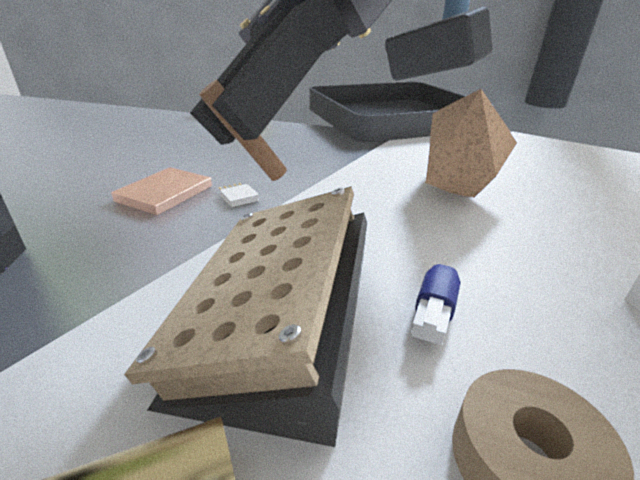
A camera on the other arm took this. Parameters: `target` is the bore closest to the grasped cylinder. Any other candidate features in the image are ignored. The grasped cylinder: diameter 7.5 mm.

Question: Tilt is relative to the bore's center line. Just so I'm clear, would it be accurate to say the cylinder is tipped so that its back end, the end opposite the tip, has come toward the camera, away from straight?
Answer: Yes
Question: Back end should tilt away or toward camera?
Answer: away
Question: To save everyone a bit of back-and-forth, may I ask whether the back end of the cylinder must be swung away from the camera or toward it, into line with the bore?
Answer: Away
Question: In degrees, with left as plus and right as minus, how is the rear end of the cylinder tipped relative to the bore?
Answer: +14.4°
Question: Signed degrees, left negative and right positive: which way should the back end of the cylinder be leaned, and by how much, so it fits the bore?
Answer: +14.4°
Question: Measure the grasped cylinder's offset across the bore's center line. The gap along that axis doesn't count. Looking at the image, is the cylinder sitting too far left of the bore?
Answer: Yes
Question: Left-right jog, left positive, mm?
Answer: -3.2 mm
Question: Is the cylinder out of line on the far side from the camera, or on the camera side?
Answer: On the camera side, 1.6 mm.
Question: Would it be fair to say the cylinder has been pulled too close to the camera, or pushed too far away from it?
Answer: pulled
